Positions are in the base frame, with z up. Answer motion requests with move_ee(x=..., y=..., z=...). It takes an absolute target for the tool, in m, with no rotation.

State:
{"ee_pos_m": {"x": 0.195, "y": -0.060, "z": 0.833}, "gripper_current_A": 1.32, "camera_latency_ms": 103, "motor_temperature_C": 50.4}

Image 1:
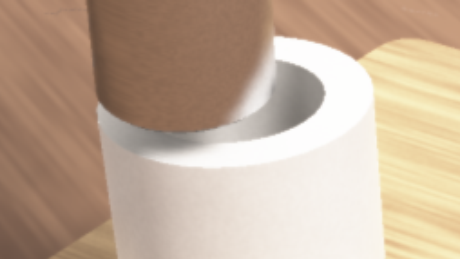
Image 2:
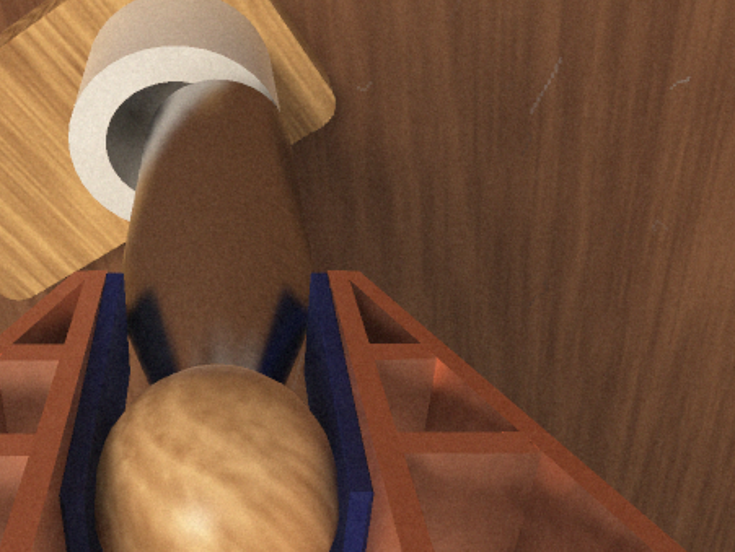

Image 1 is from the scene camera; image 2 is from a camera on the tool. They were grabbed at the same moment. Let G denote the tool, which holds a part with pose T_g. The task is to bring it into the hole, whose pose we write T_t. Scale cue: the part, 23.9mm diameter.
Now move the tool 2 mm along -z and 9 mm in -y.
move_ee(x=0.195, y=-0.069, z=0.831)
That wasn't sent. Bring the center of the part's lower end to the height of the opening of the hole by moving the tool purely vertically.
move_ee(x=0.195, y=-0.060, z=0.828)
